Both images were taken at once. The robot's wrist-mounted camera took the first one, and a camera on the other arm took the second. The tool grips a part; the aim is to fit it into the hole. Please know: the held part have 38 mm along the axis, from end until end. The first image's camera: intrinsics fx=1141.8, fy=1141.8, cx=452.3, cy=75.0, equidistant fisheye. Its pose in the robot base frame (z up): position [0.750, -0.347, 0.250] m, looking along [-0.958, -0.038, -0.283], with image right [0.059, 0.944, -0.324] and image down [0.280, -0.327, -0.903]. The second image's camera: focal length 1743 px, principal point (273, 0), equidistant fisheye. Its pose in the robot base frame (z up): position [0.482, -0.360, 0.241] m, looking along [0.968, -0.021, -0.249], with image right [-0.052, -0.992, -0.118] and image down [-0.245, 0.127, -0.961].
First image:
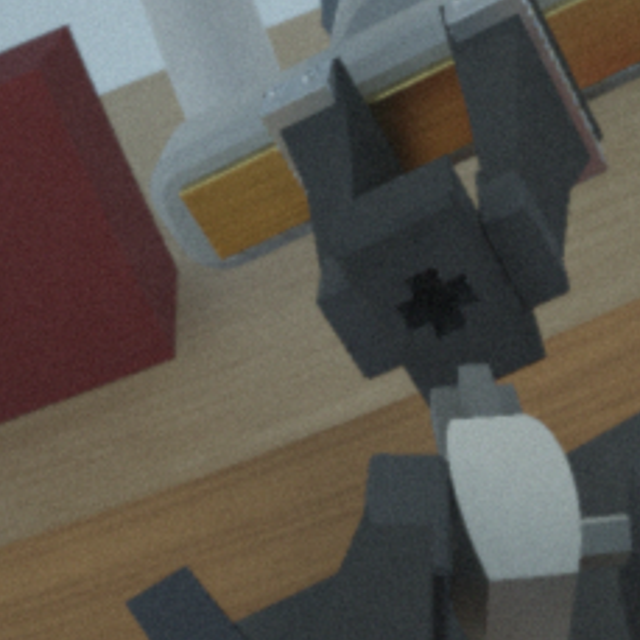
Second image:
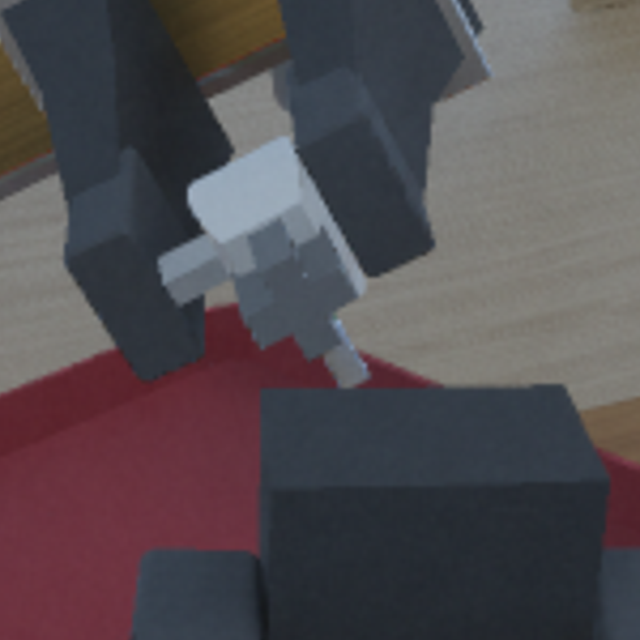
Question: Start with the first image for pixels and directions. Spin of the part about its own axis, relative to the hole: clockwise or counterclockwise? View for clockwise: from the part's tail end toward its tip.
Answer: Clockwise
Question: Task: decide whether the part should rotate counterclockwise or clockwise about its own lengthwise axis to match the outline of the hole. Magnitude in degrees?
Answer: 28° counterclockwise
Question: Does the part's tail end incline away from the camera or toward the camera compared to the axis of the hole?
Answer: Away
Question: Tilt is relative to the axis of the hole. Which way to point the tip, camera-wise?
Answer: Away from the camera.
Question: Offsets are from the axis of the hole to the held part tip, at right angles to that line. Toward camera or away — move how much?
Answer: 7.2 mm away from the camera.
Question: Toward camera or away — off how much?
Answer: 7.2 mm toward the camera.
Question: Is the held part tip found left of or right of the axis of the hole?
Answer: Right
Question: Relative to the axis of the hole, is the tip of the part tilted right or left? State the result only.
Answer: Left
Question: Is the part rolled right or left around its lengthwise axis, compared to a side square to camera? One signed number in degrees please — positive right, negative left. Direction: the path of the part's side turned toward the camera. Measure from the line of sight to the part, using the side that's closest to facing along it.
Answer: 14
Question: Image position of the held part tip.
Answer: (471, 397)
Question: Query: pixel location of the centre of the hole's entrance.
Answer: (436, 304)
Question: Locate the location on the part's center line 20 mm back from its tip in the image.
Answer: (499, 502)
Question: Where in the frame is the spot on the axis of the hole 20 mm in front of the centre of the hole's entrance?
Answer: (445, 373)
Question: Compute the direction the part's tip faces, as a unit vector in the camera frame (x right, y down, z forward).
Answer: [-0.14, -0.35, 0.93]
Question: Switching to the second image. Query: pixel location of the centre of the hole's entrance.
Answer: (403, 568)
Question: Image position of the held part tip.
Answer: (301, 308)
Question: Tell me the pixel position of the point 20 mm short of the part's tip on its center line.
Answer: (279, 248)
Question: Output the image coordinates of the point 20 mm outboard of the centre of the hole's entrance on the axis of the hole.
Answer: (375, 448)
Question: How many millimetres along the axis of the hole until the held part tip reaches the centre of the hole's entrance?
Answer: 37.3 mm
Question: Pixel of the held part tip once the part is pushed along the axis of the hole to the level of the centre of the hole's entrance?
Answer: (333, 503)
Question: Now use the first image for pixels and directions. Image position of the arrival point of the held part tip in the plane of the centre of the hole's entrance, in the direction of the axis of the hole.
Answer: (451, 261)
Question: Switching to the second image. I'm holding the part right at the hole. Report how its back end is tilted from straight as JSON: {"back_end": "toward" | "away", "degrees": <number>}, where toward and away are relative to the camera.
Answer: {"back_end": "away", "degrees": 4}
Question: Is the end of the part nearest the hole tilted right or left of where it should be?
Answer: right
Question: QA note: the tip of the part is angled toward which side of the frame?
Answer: Right
